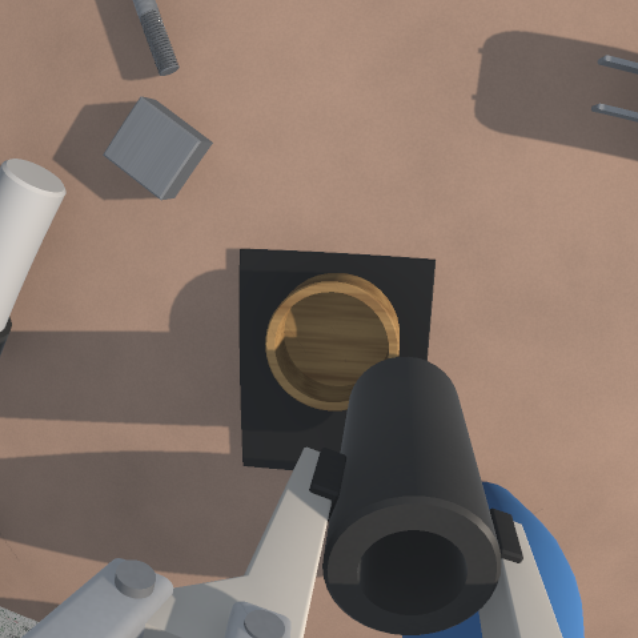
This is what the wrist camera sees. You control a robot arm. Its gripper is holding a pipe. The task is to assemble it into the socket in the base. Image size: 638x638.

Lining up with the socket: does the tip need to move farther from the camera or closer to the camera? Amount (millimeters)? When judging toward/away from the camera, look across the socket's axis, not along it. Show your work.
Tip at (404, 409), socket at (331, 348)
Gap along the axis ≈ 2.5 mm
Pushed straight in, it lands at (404, 405)
Its miss has a component of 43.0 px farther from the camera
Scale that way ≈ 3.7 px/mm
Offset = 43.0 / 3.7 = 11.6 mm
So: closer, 11.6 mm
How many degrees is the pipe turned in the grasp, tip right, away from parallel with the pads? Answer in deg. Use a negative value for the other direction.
-2
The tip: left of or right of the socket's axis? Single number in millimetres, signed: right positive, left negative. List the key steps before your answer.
Tip at (404, 409), socket at (331, 348)
Gap along the axis ≈ 2.5 mm
Pushed straight in, it lands at (404, 405)
Its miss has a component of 82.2 px right
Scale that way ≈ 3.92 px/mm
Offset = 82.2 / 3.92 = 21.0 mm
So: 21.0
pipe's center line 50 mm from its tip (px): (409, 516)
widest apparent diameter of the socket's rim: 115 px
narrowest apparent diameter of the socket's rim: 109 px
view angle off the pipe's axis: 23°
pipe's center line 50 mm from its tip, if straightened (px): (402, 514)
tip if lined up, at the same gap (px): (330, 351)
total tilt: 2°
